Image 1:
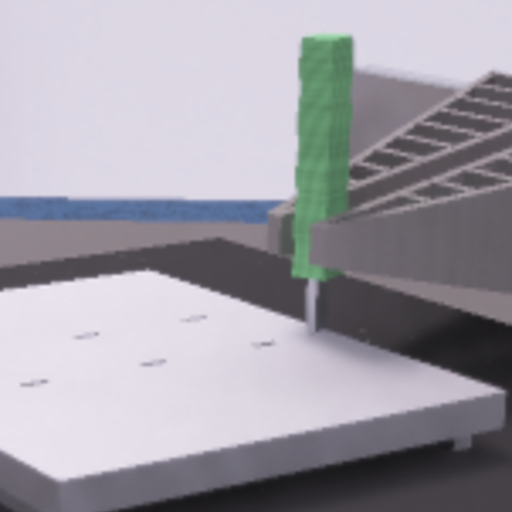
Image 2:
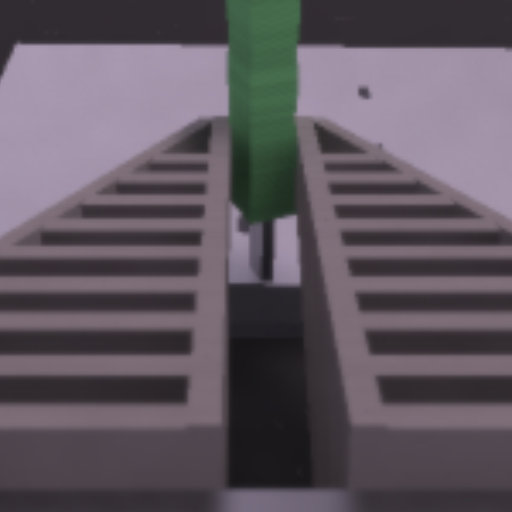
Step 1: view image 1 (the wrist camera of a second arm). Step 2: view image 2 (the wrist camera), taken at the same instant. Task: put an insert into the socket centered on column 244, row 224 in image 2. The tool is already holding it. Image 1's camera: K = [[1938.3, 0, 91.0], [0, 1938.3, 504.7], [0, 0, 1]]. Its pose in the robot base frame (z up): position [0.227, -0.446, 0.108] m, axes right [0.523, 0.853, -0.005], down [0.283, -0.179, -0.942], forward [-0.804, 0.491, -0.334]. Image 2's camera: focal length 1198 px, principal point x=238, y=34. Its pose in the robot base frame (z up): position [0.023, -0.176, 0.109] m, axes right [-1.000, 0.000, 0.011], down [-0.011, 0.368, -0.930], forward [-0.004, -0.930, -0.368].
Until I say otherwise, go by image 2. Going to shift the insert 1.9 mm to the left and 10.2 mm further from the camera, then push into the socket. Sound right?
Not yet. Roll the insert 23° clockwise, as seen from its upper end. Then make that move, and push it straight in.

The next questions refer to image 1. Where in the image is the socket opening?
x=264, y=344

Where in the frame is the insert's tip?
x=316, y=330

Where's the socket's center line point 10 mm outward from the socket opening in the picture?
x=266, y=272

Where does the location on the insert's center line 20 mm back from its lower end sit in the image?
x=322, y=187

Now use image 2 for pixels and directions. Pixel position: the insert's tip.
x=260, y=273

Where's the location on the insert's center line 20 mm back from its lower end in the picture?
x=262, y=98

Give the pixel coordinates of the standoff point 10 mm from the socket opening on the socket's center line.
x=245, y=144

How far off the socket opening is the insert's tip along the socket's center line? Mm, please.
0.2 mm

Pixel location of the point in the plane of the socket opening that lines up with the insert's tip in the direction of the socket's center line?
x=260, y=275

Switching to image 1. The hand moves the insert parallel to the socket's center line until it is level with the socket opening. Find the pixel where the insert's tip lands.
x=316, y=331

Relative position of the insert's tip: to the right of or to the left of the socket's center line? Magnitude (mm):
Right, 7.1 mm
